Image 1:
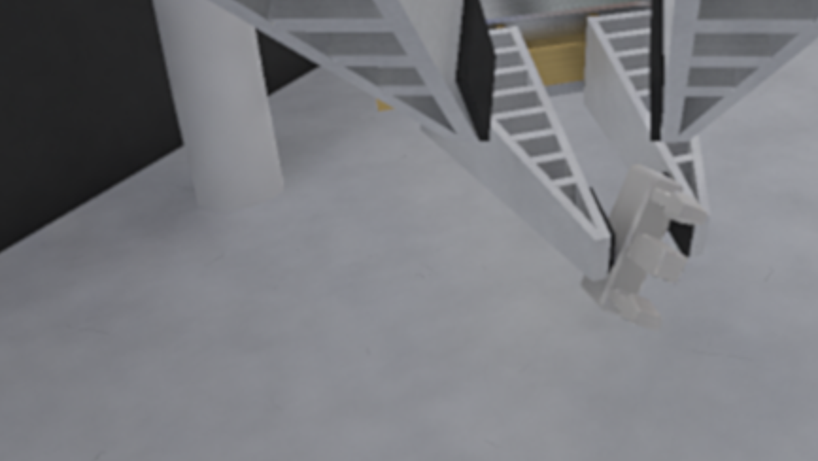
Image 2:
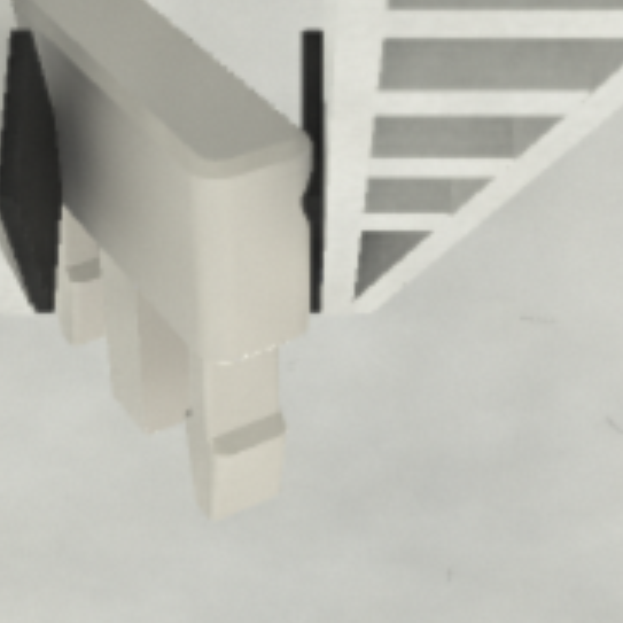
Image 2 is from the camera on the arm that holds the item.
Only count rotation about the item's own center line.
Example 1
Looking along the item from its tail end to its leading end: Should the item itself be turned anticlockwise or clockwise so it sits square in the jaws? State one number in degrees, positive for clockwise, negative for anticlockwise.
+31

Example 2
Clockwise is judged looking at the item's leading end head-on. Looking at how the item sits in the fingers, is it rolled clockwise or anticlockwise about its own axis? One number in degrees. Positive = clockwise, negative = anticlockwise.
+31

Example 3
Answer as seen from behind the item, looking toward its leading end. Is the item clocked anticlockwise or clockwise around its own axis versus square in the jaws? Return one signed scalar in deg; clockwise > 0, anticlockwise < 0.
-31
